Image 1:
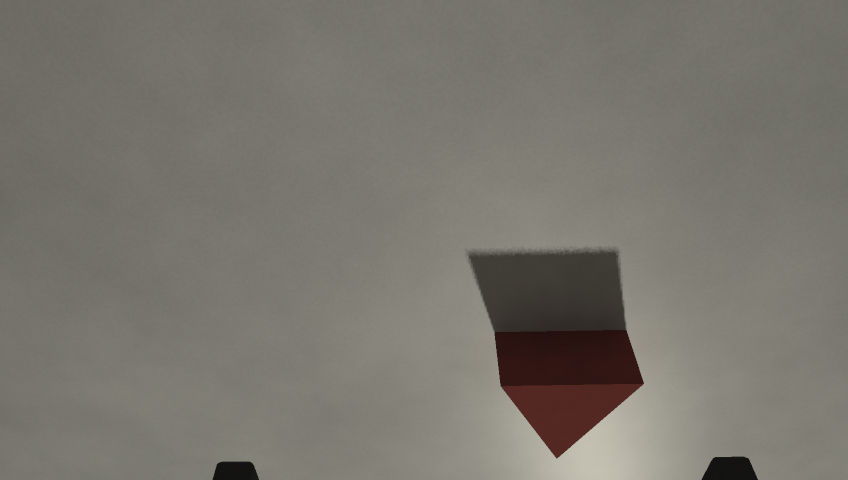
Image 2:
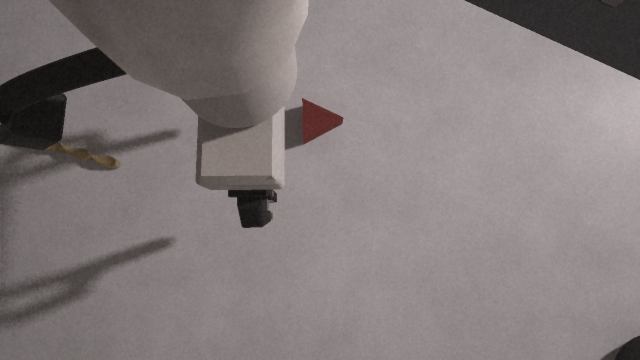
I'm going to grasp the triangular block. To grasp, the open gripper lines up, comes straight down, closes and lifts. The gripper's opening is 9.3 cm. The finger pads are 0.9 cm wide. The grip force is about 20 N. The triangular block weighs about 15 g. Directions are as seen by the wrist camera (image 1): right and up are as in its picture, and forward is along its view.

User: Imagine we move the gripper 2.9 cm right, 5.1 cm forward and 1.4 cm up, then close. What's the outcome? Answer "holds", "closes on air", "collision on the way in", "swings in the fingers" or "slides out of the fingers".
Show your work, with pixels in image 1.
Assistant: Open fingertips: (405, 363) and (724, 359)
Their height above the table: 1.3 cm
Way in: clear.
The fingers overlap it by 0.7 cm from their tips.
Width at the pads: 4.0 cm
Once gripped, the pads press on it head-on.
Weight: about 15 g
Center of mass: (560, 383), 1.3 cm horizontally from the middle of where it's gripped
The pads can hold that.
Answer: holds
